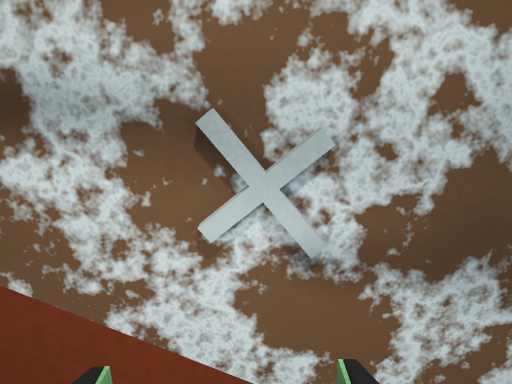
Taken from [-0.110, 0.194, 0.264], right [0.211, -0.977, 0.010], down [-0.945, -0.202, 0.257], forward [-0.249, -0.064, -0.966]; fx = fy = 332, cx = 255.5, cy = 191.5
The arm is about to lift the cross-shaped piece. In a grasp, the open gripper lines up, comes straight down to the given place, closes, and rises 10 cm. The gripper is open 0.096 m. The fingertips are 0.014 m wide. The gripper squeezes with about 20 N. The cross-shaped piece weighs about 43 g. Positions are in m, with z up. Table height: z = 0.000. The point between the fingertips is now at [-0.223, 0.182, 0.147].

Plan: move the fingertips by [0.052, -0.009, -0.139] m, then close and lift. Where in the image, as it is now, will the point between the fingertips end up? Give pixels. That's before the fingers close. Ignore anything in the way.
[261, 186]

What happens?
It's held firmly, and lifts cleanly.
